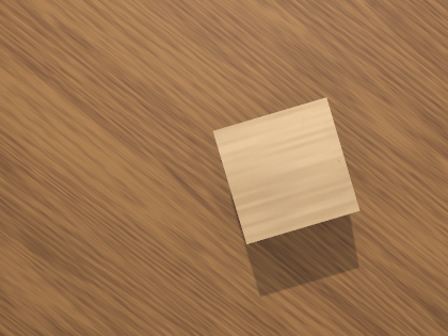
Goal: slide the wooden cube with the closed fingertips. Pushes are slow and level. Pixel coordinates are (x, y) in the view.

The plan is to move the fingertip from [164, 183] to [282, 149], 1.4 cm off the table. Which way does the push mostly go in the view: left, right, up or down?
right

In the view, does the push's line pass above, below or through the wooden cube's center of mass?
Above it

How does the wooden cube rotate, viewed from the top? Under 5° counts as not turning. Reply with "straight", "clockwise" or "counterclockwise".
clockwise
